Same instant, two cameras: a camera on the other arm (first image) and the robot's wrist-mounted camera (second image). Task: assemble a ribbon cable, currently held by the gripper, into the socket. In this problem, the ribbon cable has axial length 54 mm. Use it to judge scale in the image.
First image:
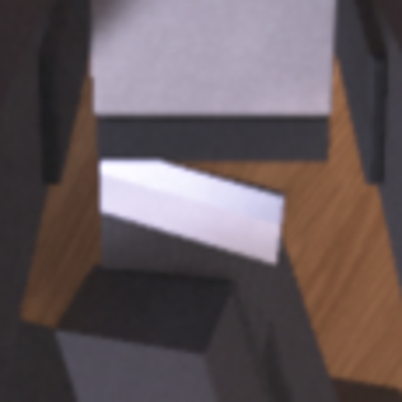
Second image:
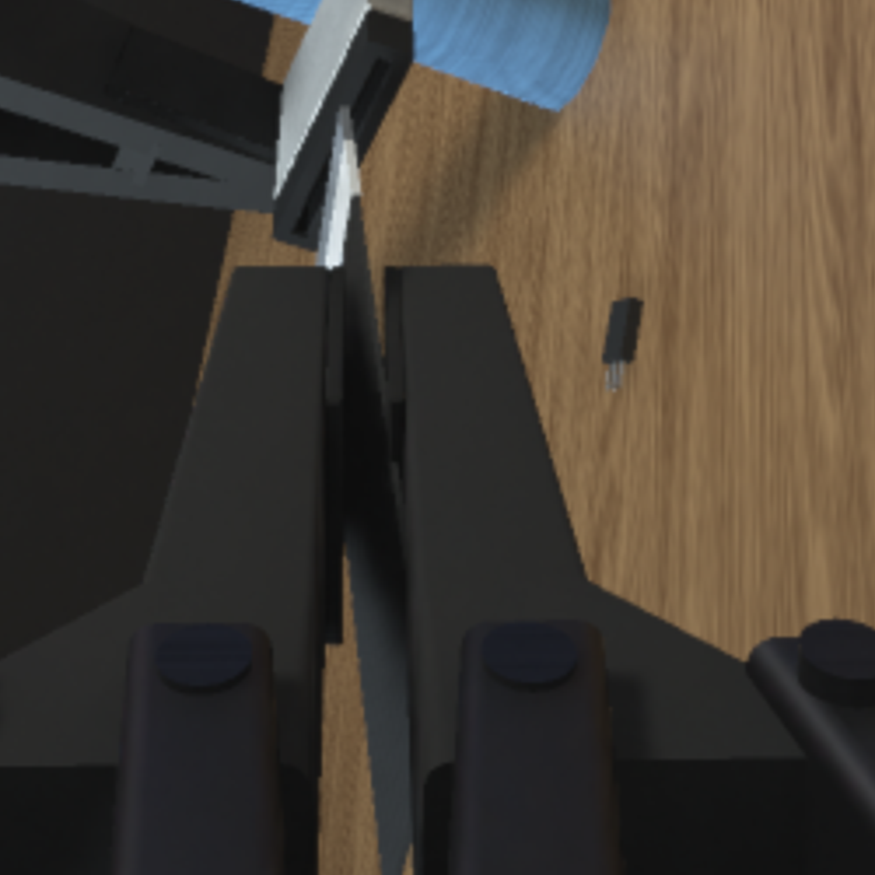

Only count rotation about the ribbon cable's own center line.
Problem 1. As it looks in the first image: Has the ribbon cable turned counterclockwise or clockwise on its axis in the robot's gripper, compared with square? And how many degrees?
counterclockwise, 7°
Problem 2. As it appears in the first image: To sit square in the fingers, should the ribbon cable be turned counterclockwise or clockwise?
clockwise
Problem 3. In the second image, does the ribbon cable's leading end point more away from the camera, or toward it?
away
